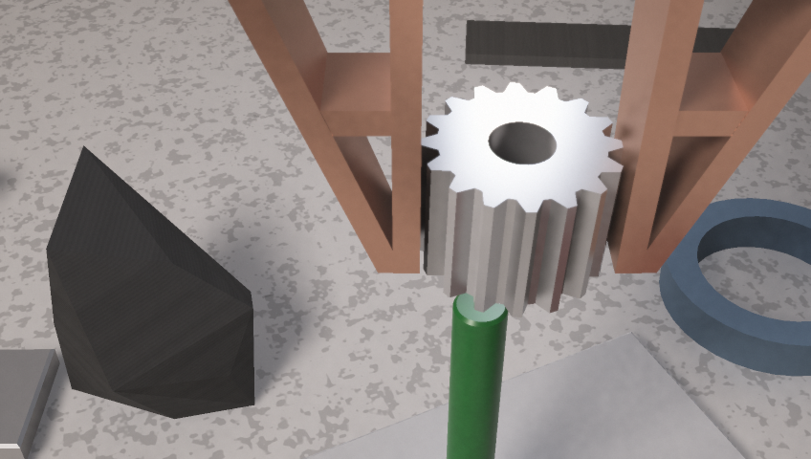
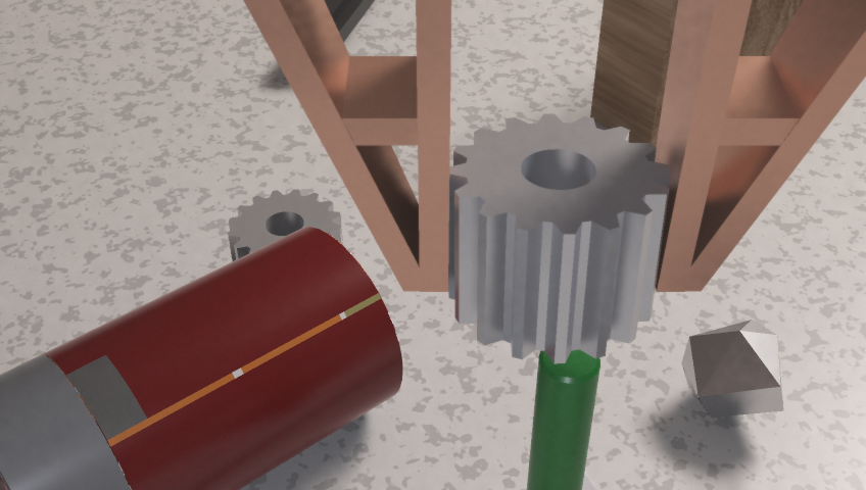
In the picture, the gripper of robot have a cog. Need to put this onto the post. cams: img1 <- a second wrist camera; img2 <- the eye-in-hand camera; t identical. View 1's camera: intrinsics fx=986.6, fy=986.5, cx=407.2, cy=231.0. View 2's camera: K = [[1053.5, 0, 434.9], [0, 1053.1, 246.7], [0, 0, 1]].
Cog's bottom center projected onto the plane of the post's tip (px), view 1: (504, 305)
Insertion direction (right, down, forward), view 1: [0.00, 0.76, 0.65]
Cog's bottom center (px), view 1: (509, 247)

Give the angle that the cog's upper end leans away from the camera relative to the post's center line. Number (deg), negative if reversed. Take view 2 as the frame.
3

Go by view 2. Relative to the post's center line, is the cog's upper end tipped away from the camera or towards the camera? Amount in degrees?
Away, 3 deg
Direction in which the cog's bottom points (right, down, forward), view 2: [0.01, 0.80, 0.60]

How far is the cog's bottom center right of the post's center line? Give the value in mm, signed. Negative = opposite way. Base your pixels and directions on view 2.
-3

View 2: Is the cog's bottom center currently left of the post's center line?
Yes
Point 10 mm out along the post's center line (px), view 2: (577, 292)

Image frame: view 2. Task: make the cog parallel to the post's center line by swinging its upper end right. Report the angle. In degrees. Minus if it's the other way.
1
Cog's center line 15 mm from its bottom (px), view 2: (557, 176)
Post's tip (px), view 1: (480, 304)
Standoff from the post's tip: 10 mm
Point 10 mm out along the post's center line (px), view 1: (484, 243)
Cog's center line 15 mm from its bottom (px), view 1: (521, 148)
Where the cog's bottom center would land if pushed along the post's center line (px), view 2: (543, 356)
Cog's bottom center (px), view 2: (550, 293)
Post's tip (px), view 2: (569, 357)
